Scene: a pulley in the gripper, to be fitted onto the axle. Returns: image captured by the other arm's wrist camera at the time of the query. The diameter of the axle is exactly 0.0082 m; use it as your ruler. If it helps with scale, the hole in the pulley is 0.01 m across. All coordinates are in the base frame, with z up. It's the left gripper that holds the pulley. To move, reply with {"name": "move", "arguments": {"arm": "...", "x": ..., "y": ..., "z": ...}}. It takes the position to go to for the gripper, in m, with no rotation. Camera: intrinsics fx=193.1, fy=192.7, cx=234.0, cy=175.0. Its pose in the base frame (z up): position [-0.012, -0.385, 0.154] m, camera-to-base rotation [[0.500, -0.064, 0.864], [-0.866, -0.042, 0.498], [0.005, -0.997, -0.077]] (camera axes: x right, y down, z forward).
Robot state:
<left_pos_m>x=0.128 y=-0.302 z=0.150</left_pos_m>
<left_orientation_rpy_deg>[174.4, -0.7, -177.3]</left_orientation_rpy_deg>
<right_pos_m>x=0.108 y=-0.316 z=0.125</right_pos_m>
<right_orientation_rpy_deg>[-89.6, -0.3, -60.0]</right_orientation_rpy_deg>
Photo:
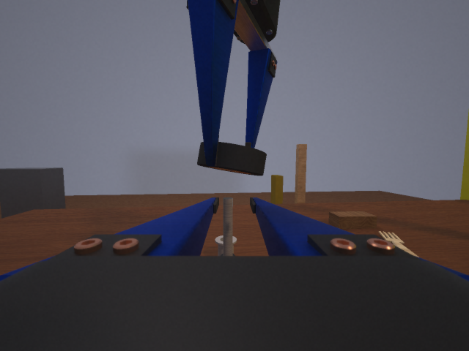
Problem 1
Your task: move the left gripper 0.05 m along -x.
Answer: {"name": "move", "arguments": {"arm": "left", "x": 0.078, "y": -0.302, "z": 0.150}}
